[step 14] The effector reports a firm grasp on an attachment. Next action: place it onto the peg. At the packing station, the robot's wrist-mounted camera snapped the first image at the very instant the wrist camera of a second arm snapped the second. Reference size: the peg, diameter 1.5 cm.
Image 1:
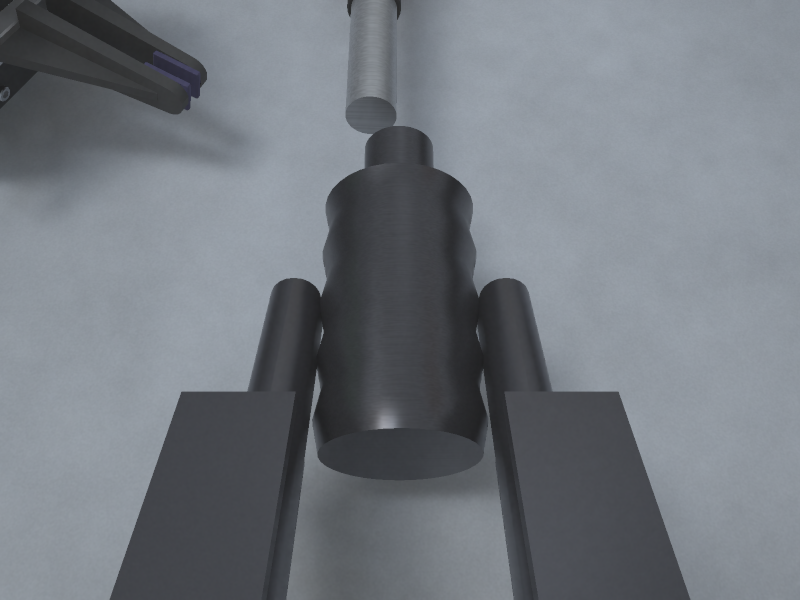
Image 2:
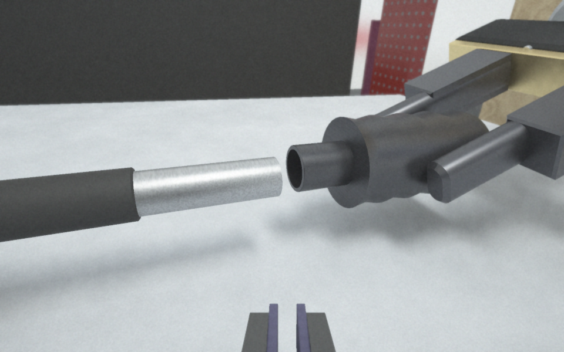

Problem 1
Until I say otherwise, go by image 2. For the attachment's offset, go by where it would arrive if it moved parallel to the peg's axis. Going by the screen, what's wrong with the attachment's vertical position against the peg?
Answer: It's high

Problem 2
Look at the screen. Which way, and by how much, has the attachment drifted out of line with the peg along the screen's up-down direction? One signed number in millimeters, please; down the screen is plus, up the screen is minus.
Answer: -2.1 mm

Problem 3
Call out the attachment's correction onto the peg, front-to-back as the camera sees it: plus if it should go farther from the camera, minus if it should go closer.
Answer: -8.2 mm

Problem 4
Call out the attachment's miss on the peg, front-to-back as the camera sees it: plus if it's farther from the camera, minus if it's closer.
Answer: +8.2 mm
